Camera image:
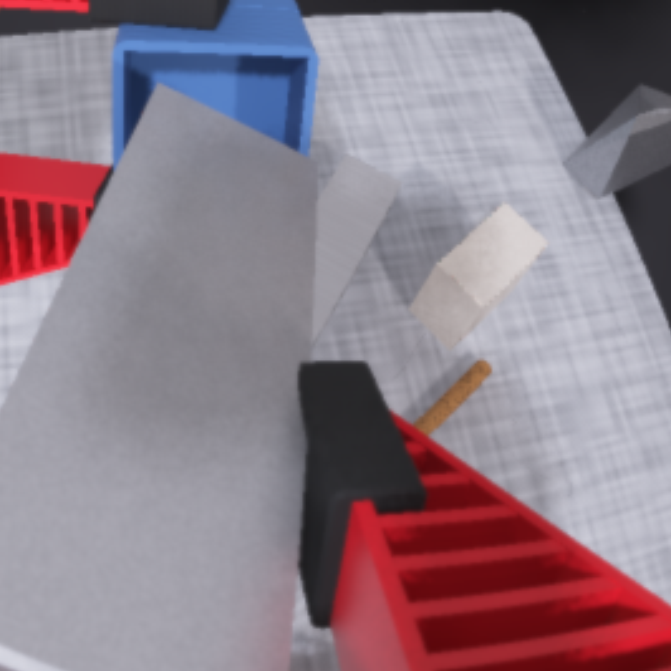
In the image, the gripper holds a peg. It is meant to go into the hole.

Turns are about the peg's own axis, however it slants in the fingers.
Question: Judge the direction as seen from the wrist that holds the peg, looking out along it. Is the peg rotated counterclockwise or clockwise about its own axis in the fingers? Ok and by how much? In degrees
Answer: 23° clockwise

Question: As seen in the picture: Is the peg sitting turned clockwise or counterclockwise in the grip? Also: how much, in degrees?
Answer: 23° clockwise

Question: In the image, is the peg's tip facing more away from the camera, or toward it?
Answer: Away

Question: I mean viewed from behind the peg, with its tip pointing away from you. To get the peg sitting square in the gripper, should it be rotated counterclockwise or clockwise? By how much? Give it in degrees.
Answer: 23° counterclockwise

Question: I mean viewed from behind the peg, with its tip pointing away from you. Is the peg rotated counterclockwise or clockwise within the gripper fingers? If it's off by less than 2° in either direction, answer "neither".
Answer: Clockwise
